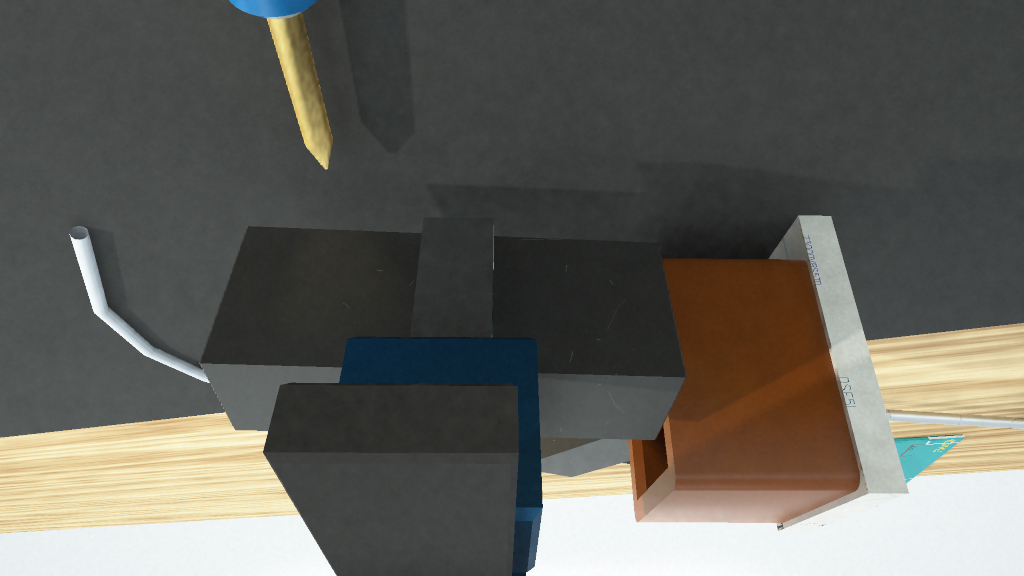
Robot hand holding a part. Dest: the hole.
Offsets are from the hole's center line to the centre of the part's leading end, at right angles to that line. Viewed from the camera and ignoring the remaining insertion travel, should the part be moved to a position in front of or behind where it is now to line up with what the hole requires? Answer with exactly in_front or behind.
behind
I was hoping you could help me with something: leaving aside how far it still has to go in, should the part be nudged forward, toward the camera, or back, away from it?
back
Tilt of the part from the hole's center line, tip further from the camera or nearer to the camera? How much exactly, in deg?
further, 2°
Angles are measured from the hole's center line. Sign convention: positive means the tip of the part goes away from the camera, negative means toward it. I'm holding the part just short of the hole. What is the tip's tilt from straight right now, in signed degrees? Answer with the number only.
2
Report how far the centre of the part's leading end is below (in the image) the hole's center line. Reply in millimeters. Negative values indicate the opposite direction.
-10.8
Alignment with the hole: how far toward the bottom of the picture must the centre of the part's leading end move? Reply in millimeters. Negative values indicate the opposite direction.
+10.8
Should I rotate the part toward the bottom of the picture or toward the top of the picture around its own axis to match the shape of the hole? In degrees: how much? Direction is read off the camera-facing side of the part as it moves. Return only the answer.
down, 12°
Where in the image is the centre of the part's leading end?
[658, 340]
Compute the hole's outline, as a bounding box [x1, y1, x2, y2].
[624, 294, 664, 489]
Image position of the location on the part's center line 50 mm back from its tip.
[381, 331]
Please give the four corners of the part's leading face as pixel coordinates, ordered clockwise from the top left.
[659, 245], [686, 376], [657, 436], [636, 312]
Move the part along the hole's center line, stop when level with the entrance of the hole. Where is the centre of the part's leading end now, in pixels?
[674, 340]
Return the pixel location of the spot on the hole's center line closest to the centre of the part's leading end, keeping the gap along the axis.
[628, 394]
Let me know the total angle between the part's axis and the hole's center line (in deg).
3°
